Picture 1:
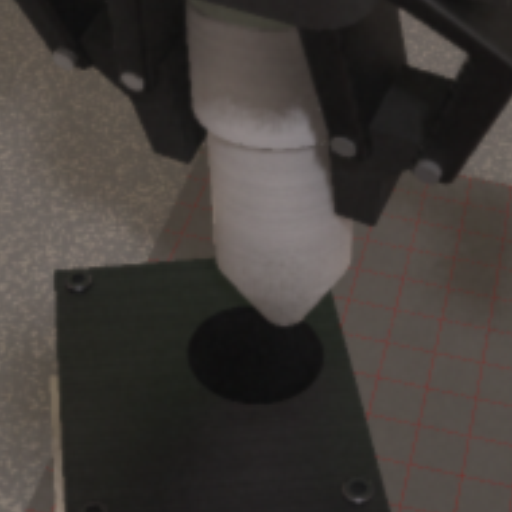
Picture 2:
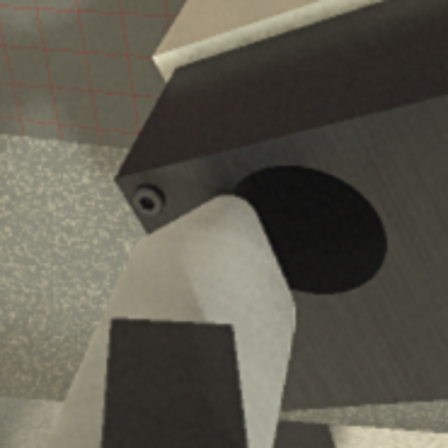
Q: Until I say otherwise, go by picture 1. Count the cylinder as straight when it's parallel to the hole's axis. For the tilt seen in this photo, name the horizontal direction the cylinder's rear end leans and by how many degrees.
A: Left, 4°
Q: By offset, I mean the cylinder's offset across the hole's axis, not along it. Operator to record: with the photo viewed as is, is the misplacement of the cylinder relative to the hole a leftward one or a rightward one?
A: Rightward
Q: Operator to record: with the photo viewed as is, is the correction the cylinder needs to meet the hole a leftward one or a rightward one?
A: Leftward
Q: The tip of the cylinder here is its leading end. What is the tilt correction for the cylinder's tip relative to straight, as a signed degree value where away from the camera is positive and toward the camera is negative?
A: +2°
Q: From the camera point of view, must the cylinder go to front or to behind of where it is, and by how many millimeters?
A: To front, 11 mm
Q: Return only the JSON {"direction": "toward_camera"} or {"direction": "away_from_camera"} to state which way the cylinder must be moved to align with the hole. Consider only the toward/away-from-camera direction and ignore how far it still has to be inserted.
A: {"direction": "toward_camera"}
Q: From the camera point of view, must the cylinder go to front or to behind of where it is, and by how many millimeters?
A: To front, 11 mm
